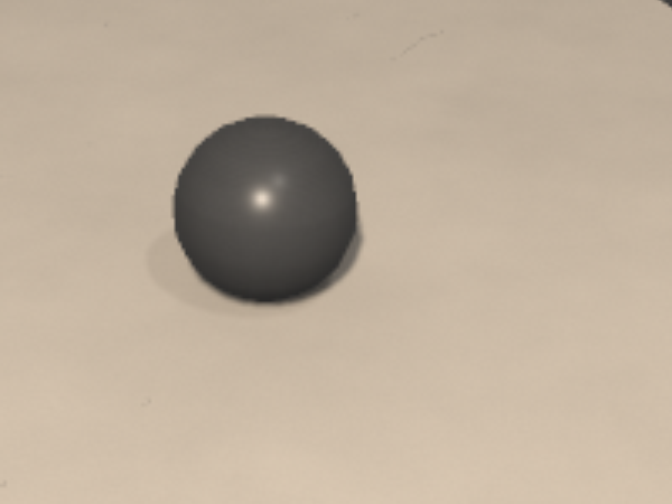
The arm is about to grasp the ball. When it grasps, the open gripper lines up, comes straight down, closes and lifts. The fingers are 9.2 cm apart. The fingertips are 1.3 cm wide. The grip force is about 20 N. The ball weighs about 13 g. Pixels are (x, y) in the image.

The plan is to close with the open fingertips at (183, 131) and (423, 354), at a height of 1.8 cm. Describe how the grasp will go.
It's held firmly, and lifts cleanly.
